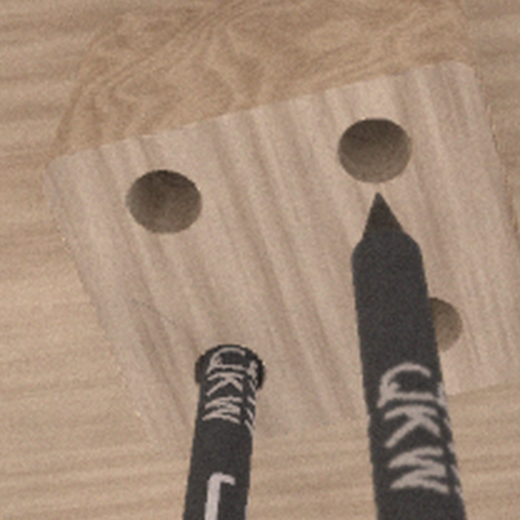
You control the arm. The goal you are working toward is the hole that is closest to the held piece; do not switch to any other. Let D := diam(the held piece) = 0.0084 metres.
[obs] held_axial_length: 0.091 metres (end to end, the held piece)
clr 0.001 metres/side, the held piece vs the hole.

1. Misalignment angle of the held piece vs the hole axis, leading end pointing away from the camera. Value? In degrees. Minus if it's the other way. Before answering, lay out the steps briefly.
If it were straight, the held piece would be seen about 29° from end-on
It's seen about 34° from end-on
Its tail end leans 34 - 29 = 5° away from the camera, so its leading end points towards the camera
Answer: -5
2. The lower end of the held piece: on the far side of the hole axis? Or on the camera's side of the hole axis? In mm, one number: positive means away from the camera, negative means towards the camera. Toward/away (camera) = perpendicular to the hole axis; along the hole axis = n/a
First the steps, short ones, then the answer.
Leading end at (378, 195), hole at (374, 152)
Gap along the axis ≈ 22.1 mm
Pushed straight in, it lands at (373, 119)
Its miss has a component of 33.2 px towards the camera
Scale that way ≈ 6.41 px/mm
Offset = 33.2 / 6.41 = 5.2 mm
Answer: -5.2
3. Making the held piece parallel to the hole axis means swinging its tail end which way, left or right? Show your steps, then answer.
Leading end at (378, 195)
50 mm back along its center line: (416, 481)
If it were straight, that would be at (394, 450)
The difference has a component of 20.5 px right
At about 10.52 px/mm, that's 20.5 / 10.52 = 1.9 mm
Its tail end leans asin(1.9 / 50) = 2° that way, so its leading end points left
Answer: left
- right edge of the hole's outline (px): (411, 149)
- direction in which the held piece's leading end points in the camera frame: [-0.12, -0.53, 0.84]
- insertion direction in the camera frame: [-0.08, -0.46, 0.88]
